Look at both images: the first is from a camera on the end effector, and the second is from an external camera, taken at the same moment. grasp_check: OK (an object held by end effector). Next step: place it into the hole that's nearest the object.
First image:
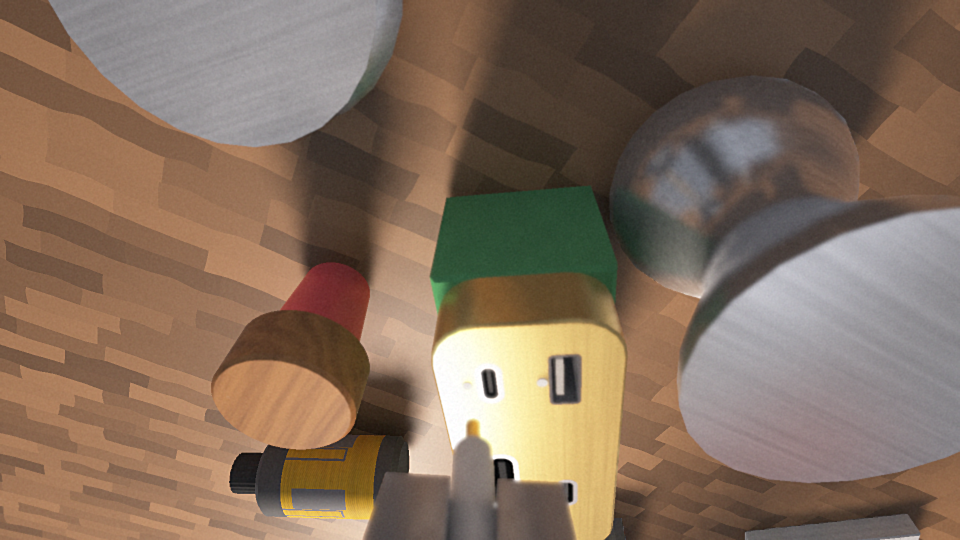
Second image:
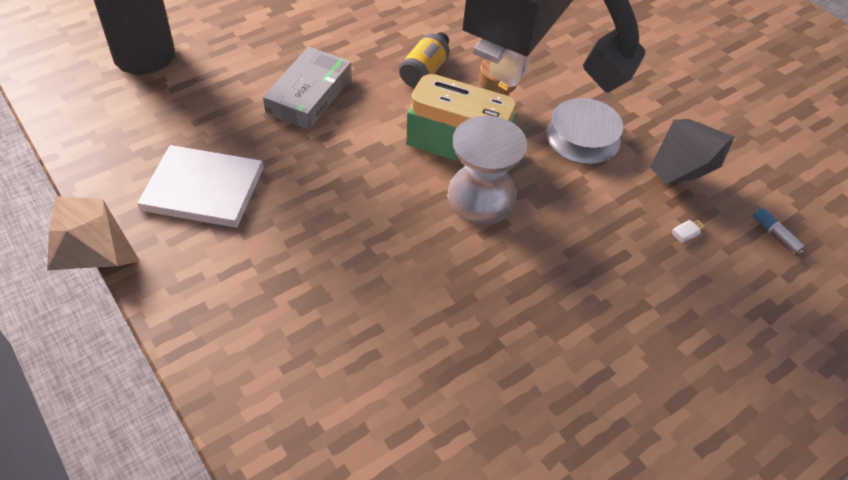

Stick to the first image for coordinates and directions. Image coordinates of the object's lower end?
[472, 437]

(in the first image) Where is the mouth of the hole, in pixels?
[489, 383]

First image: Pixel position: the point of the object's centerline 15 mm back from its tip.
[471, 513]

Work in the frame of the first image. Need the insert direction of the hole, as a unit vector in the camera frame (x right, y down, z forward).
[0.04, -0.57, 0.82]

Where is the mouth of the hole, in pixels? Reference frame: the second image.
[496, 101]

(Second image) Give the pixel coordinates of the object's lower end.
[503, 87]

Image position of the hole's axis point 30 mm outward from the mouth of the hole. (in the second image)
[501, 71]

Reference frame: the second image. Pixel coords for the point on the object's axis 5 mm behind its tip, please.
[505, 83]

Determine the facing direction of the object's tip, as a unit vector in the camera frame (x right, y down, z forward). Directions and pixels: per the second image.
[-0.21, 0.48, 0.85]

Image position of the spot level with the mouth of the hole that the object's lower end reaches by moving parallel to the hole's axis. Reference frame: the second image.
[500, 100]

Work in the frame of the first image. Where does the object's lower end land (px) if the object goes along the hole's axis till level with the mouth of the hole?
[476, 374]

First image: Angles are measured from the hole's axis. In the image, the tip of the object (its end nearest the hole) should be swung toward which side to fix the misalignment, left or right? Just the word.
right

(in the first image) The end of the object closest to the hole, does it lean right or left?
It leans left.

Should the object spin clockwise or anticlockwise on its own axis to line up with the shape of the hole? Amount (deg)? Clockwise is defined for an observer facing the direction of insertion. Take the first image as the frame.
Anticlockwise, 8°

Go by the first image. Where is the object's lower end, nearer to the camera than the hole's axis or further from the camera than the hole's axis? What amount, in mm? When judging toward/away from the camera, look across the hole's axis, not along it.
Nearer, 2.3 mm

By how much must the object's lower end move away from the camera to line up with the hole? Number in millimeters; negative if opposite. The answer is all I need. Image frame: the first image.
2.3

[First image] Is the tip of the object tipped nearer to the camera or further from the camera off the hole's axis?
Further

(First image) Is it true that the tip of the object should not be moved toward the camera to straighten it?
No

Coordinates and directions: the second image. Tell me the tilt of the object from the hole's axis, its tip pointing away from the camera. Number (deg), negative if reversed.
7
